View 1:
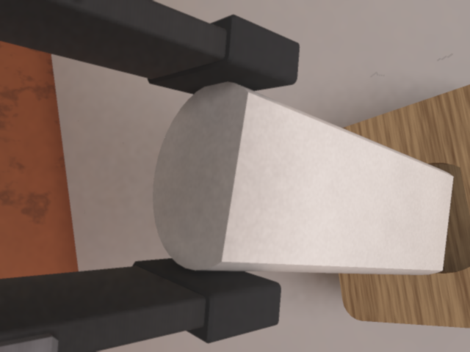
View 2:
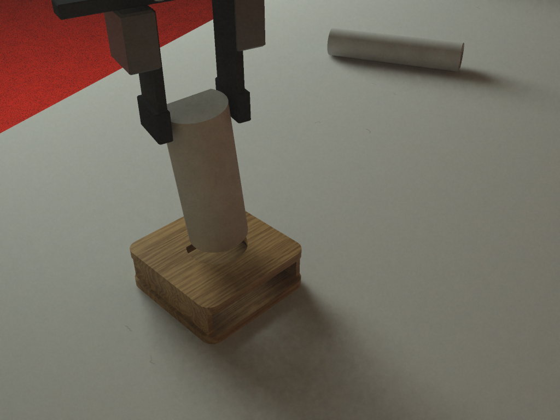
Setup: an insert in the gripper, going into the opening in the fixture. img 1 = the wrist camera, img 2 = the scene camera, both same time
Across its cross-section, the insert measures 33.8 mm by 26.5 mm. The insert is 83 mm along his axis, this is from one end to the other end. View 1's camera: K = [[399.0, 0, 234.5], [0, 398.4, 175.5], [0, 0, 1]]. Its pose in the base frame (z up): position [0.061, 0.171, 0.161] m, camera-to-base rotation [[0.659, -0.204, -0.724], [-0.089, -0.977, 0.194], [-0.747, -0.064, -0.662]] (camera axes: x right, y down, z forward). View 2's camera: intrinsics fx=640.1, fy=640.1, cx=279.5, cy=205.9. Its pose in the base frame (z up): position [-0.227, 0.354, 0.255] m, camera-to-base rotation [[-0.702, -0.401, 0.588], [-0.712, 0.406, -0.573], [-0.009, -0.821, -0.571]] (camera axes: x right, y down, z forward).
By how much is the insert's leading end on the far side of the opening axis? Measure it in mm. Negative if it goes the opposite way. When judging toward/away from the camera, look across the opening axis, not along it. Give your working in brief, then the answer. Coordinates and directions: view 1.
View 1: tip at (415, 219), opening at (434, 217)
View 2: tip at (218, 232), opening at (217, 244)
Let g be the gap along the axis, d the offset away from view 1's camera, and s the offset downward in view 1
s ≈ 0.5 mm
In view 1 it looks 5.2 mm out along the axis: 0.37 g + 0.93 d = 5.2
In view 2 it looks 6.8 mm out along the axis: 0.79 g - 0.53 d + 0.31 s = 6.8
Solving: g = 9.6 mm, d = 1.8 mm
Answer: 1.8
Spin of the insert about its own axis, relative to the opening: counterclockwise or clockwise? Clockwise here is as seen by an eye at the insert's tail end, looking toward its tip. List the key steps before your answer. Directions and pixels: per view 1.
Across its tip, its midline runs from (408, 273) to (421, 165)
Matched to the opening, that would run from (422, 274) to (408, 167)
So it's rolled about 14° clockwise
Answer: Clockwise
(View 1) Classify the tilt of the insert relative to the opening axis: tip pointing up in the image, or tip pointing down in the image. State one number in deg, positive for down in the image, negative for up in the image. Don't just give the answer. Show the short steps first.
Tip at (415, 219)
50 mm back along its center line: (314, 197)
If it were straight, that would be at (317, 220)
The difference has a component of 23.3 px up in the image
At about 4.37 px/mm, that's 23.3 / 4.37 = 5.3 mm
Its tail end leans asin(5.3 / 50) = 6° that way, so its tip points down in the image
Answer: 6
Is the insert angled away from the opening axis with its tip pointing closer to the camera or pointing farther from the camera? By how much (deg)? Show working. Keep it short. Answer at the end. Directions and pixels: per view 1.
Tip at (415, 219)
50 mm back along its center line: (314, 197)
If it were straight, that would be at (317, 220)
The difference has a component of 2.5 px farther from the camera
At about 3.56 px/mm, that's 2.5 / 3.56 = 0.7 mm
Its tail end leans asin(0.7 / 50) = 1° that way, so its tip points closer to the camera
Answer: Closer, 1°
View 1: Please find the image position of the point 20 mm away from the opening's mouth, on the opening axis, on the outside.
(405, 217)
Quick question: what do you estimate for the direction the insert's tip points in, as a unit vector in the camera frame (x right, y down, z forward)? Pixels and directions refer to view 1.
[0.75, 0.17, 0.64]
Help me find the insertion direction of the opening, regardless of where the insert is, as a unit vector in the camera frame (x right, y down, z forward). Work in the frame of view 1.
[0.75, 0.06, 0.66]
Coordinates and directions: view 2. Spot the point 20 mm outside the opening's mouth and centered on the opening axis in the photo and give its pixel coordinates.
(214, 216)
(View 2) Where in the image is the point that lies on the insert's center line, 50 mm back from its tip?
(204, 160)
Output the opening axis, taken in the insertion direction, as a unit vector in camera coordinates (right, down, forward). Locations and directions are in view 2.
[0.01, 0.82, 0.57]
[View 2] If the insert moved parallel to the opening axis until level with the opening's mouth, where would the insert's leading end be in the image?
(219, 245)
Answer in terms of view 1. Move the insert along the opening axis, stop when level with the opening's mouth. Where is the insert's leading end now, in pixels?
(428, 218)
